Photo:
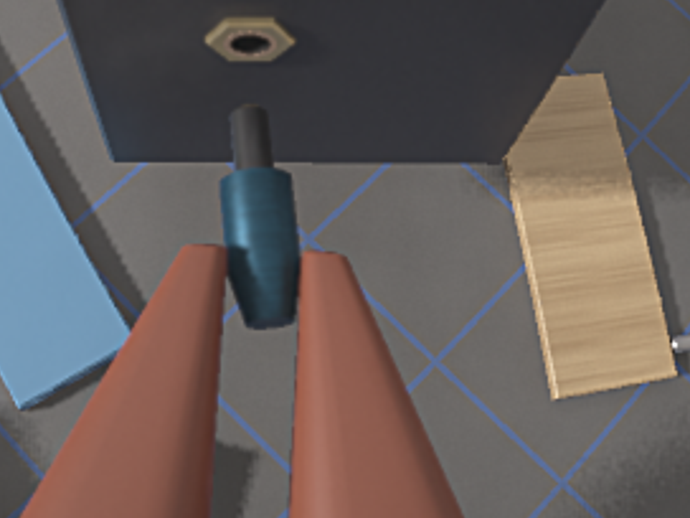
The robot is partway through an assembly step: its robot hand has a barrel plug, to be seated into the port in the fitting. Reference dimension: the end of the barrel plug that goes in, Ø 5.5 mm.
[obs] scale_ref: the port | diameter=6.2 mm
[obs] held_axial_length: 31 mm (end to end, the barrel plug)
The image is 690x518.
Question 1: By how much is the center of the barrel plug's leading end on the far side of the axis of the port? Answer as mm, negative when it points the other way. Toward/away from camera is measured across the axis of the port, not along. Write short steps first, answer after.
Tip at [248, 110], port at [250, 44]
Gap along the axis ≈ 10.7 mm
Pushed straight in, it lands at [248, 44]
Its miss has a component of 0.5 px to the far side
Scale that way ≈ 3.26 px/mm
Offset = 0.5 / 3.26 = 0.2 mm
Answer: 0.2
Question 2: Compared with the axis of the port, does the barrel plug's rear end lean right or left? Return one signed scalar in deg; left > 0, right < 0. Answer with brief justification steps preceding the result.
Tip at [248, 110]
30 mm back along its center line: [269, 314]
If it were straight, that would be at [248, 316]
The difference has a component of 21.0 px right
At about 7.53 px/mm, that's 21.0 / 7.53 = 2.8 mm
Its rear end leans asin(2.8 / 30) = 5° that way, so its tip points left
Answer: -5
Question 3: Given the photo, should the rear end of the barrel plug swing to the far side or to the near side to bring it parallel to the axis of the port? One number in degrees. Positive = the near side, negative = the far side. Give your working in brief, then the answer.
If it were straight, the barrel plug would be seen about 65° from end-on
It's seen about 65° from end-on
Its rear end leans 65 - 65 = 0°
Answer: 0
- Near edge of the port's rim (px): [250, 34]
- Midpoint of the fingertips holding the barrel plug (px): [264, 256]
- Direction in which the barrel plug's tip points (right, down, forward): [-0.11, -0.93, 0.34]
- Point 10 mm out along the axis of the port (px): [249, 105]
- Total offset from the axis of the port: 0.2 mm
